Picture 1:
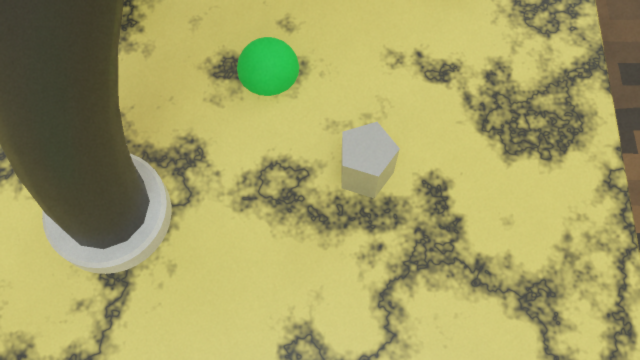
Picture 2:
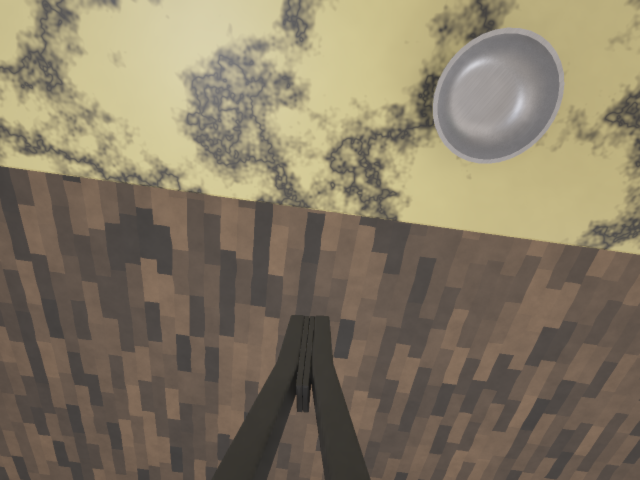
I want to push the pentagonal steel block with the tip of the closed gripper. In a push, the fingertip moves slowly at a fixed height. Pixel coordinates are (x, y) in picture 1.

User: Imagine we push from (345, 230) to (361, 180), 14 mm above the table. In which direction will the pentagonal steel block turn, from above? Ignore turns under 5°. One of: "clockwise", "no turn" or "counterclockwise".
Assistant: no turn
